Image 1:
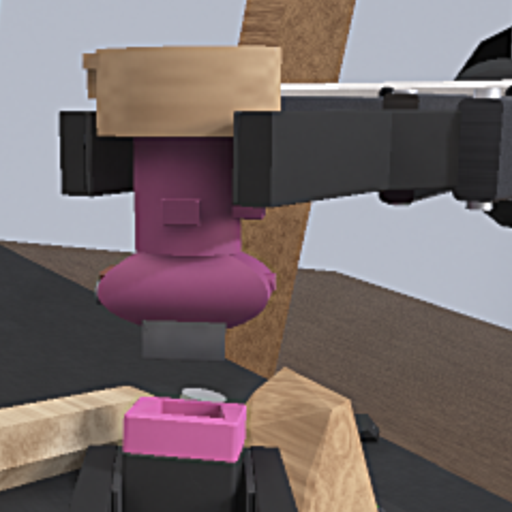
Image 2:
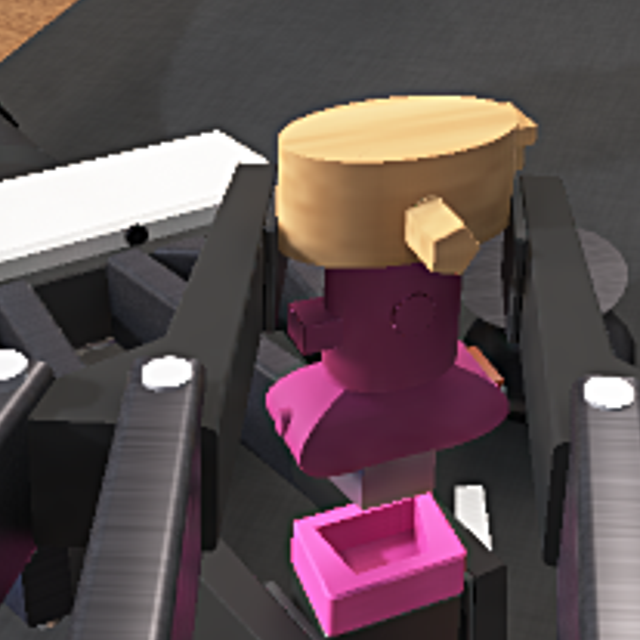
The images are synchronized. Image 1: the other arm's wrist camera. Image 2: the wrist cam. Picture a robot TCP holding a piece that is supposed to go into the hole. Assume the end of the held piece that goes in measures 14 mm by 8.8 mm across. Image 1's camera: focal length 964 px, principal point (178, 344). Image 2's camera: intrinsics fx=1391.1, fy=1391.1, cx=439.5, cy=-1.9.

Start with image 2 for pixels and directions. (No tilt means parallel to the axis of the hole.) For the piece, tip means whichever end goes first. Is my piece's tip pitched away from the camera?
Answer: No.
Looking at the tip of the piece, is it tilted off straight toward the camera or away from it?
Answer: Toward
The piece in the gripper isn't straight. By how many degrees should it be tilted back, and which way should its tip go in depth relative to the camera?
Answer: 4.5°, tip away from the camera
